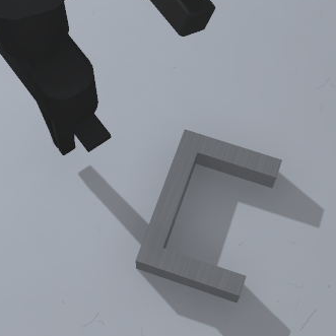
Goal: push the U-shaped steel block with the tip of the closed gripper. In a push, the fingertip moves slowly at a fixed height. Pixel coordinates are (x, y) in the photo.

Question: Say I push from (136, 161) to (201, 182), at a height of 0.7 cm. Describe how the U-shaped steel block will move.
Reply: It slides, and turns clockwise by about 20° (seen from above).
